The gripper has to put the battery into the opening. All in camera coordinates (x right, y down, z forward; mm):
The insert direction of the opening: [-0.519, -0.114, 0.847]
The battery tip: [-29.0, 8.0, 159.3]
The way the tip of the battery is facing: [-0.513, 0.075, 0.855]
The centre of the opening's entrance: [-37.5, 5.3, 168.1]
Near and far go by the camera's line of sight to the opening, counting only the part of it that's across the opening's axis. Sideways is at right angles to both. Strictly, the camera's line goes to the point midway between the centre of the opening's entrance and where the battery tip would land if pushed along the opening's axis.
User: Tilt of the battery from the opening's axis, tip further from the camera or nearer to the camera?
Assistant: Further
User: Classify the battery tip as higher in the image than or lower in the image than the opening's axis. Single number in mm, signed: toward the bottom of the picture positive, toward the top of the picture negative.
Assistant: +0.1
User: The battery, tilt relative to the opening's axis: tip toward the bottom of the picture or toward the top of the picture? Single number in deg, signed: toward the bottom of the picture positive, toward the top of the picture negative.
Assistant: +10
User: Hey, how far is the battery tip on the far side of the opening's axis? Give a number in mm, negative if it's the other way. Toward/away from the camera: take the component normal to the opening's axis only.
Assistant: +2.9
